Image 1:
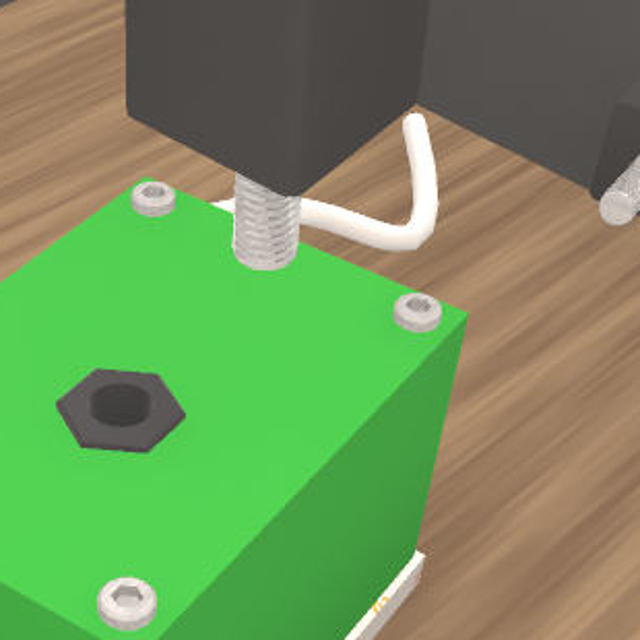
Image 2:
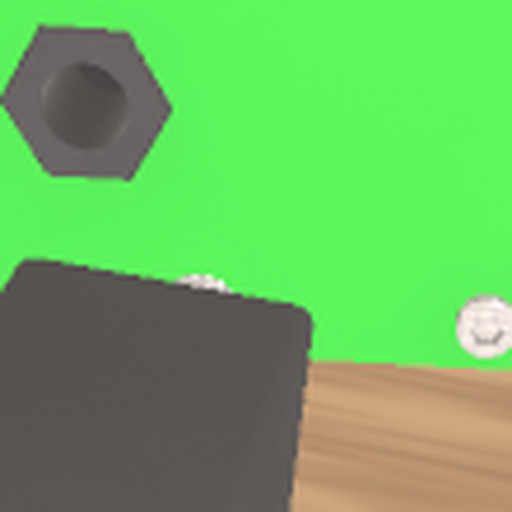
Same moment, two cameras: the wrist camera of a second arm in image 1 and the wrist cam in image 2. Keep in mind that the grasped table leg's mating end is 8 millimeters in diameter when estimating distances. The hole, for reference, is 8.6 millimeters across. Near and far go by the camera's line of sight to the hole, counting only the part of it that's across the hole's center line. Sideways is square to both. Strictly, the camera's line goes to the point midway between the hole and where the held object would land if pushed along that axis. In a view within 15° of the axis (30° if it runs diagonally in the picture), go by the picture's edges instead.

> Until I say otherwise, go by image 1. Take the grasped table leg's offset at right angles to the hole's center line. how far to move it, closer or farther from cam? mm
closer, 4.6 mm
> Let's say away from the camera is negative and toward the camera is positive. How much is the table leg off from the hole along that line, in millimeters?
-4.6 mm
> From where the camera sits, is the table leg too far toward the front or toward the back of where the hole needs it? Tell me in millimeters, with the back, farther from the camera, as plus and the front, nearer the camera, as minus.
+4.6 mm
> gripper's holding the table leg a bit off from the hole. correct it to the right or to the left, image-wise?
to the left
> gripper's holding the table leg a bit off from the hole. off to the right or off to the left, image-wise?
to the right
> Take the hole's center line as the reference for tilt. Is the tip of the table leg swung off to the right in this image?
Yes.
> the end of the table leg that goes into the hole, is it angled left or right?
right
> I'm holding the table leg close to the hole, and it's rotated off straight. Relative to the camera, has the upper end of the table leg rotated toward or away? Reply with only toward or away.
toward
